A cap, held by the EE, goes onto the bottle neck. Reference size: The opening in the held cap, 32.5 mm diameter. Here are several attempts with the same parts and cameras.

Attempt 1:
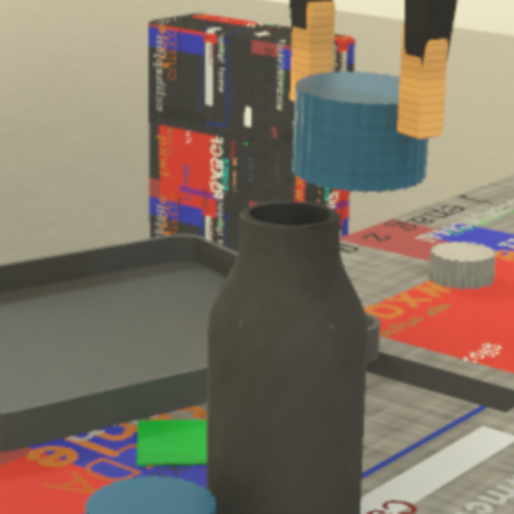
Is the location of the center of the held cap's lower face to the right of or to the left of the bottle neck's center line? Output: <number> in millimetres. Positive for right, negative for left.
+20
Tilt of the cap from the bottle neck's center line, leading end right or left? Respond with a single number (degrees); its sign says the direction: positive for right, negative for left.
-1
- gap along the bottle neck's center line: 19 mm

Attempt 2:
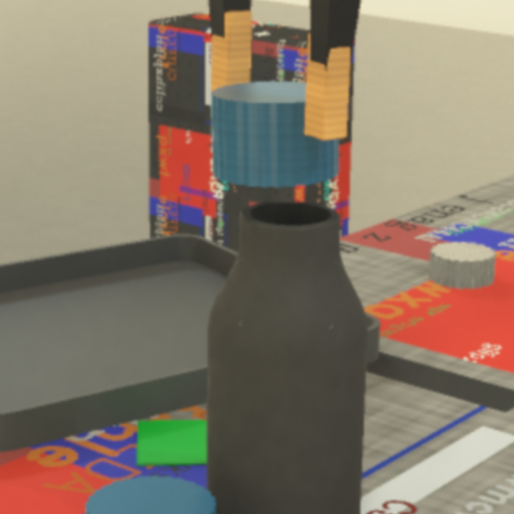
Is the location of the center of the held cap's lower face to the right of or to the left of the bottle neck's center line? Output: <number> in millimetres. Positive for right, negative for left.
-5
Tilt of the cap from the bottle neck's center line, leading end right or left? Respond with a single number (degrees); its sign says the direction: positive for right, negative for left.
+2
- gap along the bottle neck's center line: 11 mm

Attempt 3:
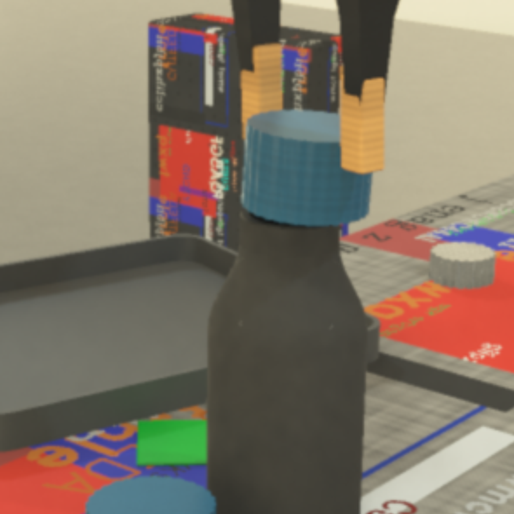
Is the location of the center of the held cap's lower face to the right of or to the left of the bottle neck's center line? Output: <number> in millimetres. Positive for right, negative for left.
+4
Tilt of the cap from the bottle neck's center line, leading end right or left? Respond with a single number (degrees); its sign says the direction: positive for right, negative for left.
-3
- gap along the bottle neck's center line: 4 mm

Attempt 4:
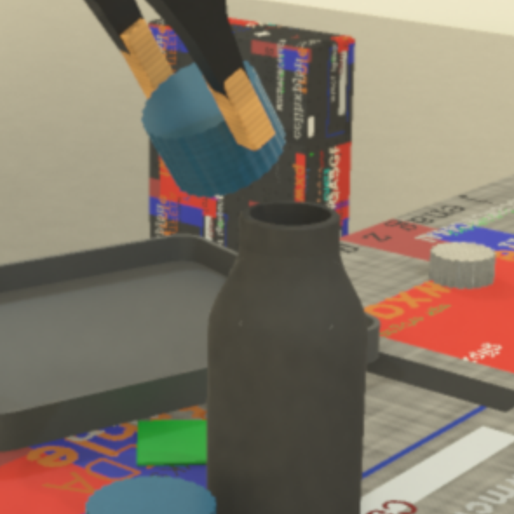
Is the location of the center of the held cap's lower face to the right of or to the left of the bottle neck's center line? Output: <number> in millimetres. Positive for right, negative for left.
-19
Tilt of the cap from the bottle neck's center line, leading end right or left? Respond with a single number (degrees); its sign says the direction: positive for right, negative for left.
+23
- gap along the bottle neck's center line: 11 mm

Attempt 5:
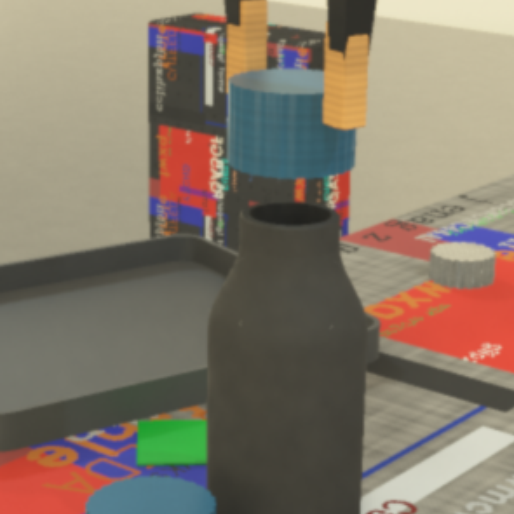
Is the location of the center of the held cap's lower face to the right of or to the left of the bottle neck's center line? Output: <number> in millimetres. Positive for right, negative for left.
0
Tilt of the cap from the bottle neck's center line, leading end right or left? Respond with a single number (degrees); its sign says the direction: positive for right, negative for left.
0
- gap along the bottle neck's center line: 16 mm

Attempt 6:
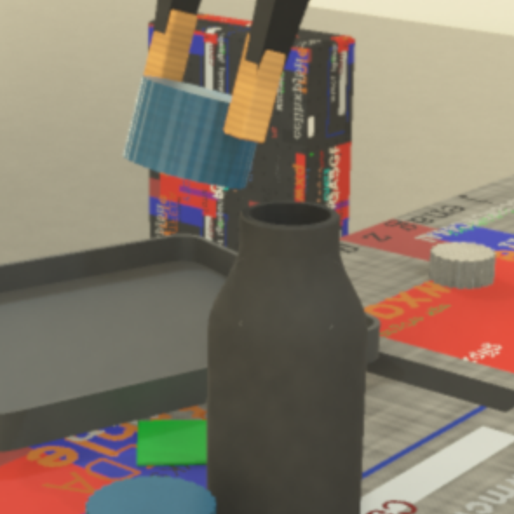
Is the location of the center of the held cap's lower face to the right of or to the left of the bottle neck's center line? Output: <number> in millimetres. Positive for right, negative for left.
-32
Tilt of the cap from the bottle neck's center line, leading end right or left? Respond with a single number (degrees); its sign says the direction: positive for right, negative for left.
-14
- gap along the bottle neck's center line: 11 mm

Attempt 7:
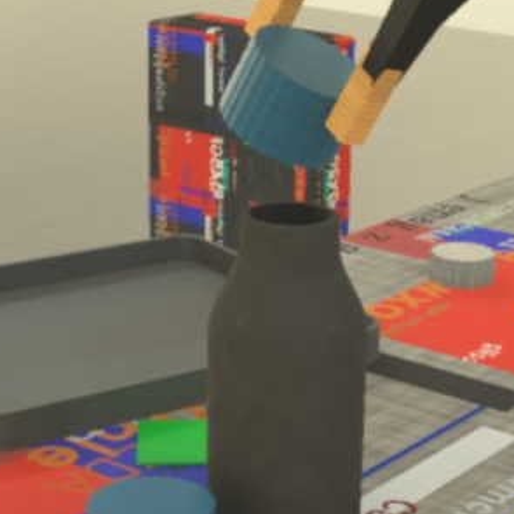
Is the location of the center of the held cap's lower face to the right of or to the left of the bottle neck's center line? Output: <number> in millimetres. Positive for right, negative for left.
-4
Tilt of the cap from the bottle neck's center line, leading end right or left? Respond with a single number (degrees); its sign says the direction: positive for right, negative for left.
-24
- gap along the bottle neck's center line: 24 mm
